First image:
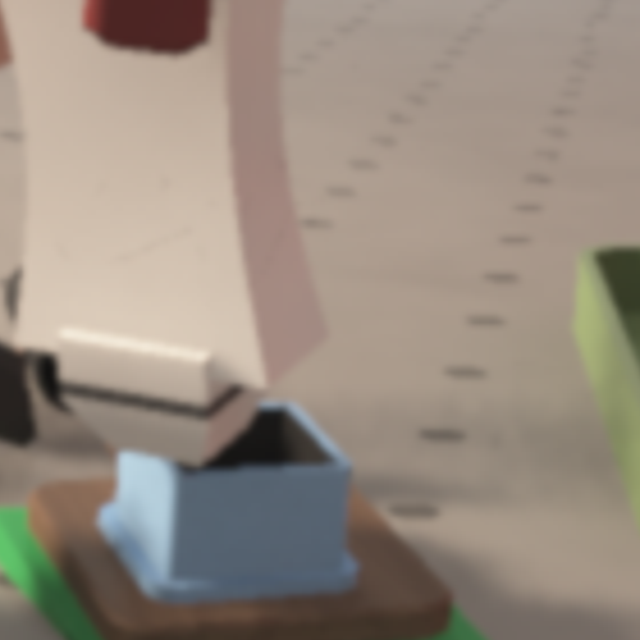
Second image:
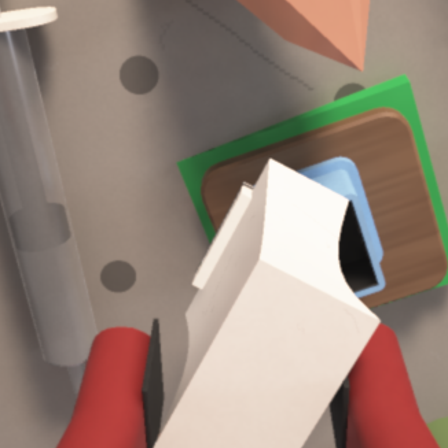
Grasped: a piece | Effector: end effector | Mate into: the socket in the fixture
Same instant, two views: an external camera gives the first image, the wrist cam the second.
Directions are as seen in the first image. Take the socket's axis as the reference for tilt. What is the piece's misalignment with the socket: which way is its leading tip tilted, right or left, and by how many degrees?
Right, 8 degrees
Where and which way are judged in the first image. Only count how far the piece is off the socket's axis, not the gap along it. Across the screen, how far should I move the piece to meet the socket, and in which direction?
6.5 mm to the right
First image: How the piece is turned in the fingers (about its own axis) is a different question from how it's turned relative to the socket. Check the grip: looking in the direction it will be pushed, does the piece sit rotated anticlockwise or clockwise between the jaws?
It sits rotated clockwise between the jaws.
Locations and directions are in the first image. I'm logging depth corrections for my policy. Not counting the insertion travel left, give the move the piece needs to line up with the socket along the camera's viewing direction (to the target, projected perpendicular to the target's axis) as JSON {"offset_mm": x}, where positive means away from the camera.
{"offset_mm": 10.5}
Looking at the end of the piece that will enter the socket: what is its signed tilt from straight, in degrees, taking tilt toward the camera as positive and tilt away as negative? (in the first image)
-5°
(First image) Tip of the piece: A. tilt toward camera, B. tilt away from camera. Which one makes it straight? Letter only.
A
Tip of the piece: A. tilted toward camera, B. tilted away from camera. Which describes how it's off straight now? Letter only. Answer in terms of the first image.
B
